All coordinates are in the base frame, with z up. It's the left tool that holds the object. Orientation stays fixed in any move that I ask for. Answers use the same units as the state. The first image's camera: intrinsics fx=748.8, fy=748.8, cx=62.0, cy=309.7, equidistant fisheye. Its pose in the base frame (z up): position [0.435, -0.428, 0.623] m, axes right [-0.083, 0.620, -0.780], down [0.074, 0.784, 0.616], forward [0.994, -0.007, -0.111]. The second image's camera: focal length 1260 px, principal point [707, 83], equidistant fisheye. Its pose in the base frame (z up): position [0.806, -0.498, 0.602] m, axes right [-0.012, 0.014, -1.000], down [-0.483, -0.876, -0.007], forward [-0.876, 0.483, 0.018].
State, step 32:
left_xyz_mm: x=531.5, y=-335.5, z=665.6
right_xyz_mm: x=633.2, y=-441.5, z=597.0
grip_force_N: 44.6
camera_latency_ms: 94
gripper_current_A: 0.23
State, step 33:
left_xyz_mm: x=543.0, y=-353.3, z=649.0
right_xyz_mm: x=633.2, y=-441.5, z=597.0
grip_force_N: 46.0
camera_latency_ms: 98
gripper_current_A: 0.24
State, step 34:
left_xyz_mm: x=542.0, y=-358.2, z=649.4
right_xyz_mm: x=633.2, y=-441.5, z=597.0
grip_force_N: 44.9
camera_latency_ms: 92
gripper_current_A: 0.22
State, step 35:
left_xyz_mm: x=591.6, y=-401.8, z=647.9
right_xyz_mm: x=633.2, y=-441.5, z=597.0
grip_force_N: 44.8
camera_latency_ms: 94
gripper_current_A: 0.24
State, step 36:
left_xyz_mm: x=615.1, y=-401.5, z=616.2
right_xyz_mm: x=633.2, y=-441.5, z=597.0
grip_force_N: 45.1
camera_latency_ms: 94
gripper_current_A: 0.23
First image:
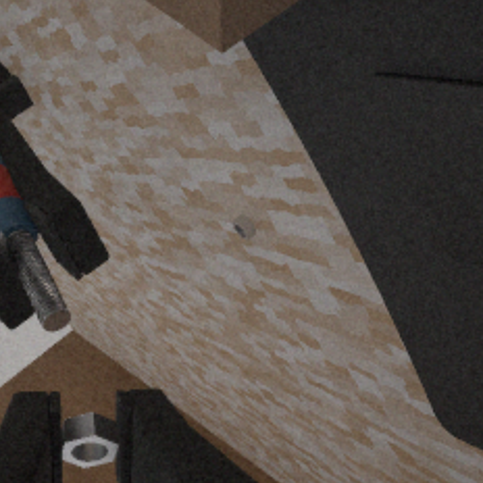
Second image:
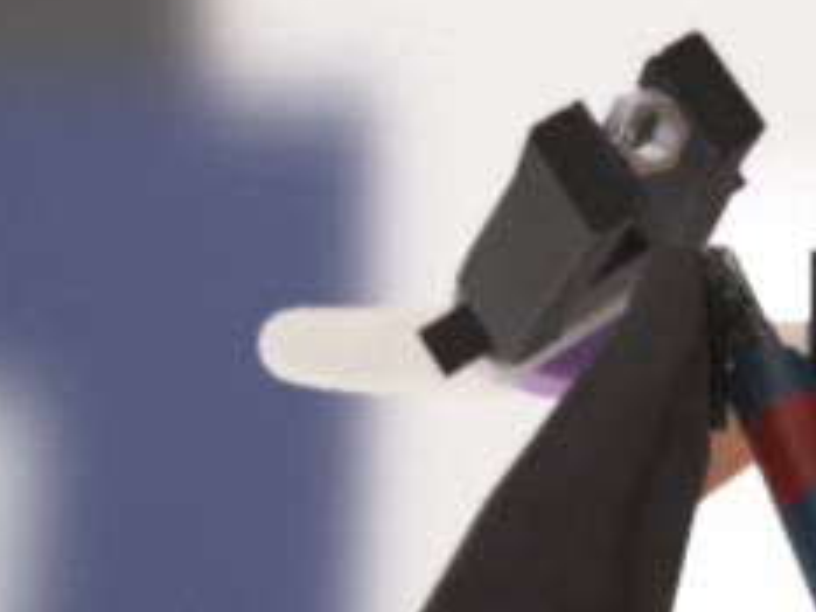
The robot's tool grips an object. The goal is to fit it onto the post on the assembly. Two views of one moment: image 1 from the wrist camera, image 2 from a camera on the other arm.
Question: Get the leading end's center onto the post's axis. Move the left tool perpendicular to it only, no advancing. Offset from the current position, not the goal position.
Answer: x=-9.3, y=-5.9, z=-4.7
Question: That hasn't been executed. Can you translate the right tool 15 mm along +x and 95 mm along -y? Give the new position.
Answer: x=648.2, y=-536.5, z=597.0
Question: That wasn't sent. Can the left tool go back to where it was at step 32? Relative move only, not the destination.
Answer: x=-83.6, y=66.0, z=49.4
